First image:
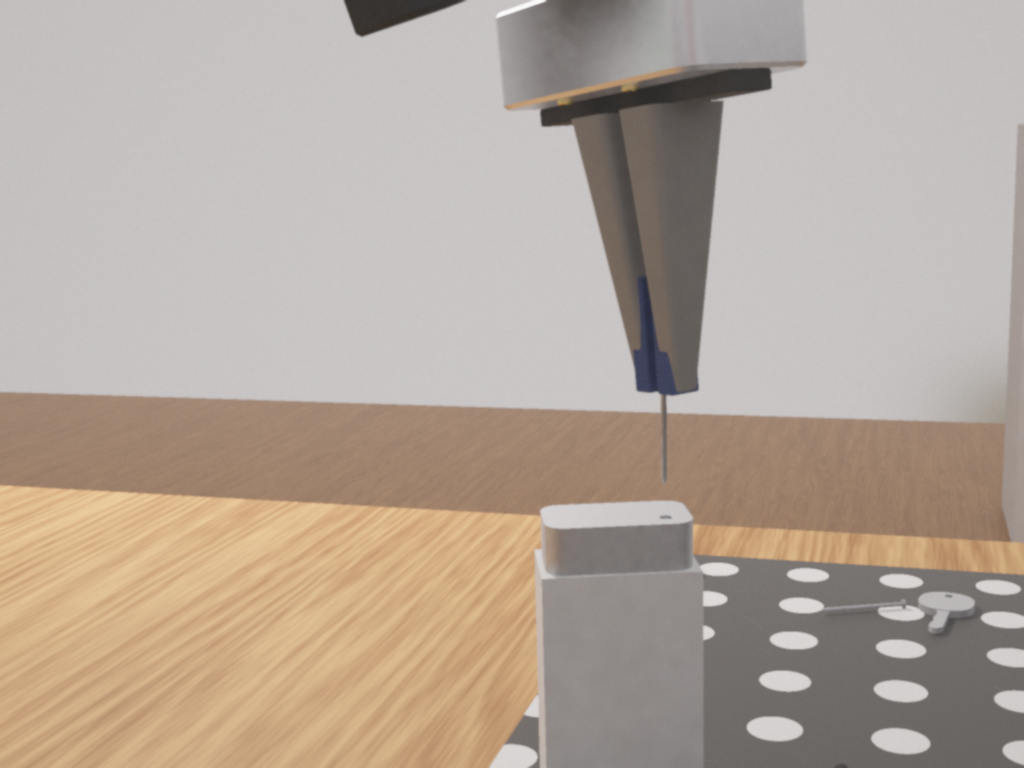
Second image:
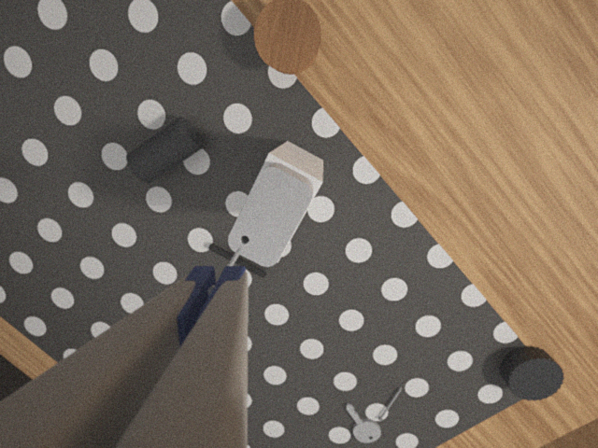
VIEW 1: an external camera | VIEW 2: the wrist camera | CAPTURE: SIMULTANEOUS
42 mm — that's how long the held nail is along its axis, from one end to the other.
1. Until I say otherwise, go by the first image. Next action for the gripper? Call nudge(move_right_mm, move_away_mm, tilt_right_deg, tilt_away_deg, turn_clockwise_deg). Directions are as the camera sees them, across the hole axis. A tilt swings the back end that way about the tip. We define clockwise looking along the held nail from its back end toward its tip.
nudge(0.5, -0.5, 0, 0, 0)
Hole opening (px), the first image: (666,517)
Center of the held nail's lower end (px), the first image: (664,485)
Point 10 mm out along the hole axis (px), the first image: (666,487)
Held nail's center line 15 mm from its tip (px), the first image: (663,439)
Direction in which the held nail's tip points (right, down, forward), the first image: [0.03, 0.98, 0.17]
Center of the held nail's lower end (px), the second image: (241,247)
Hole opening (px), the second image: (244,240)
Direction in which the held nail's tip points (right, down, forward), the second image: [0.07, -0.30, 0.95]
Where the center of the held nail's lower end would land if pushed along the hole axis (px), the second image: (246,239)
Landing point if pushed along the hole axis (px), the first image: (664,516)
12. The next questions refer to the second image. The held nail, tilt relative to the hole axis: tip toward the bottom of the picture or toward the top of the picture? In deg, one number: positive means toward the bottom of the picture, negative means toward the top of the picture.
0
